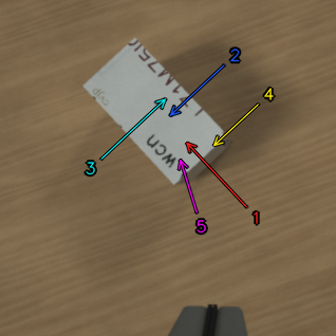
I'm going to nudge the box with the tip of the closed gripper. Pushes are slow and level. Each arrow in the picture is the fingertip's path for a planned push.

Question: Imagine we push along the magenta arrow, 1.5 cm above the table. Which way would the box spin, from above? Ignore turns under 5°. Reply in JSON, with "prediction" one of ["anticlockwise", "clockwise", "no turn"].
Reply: {"prediction": "no turn"}

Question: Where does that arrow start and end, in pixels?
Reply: From (196, 212) to (180, 160)
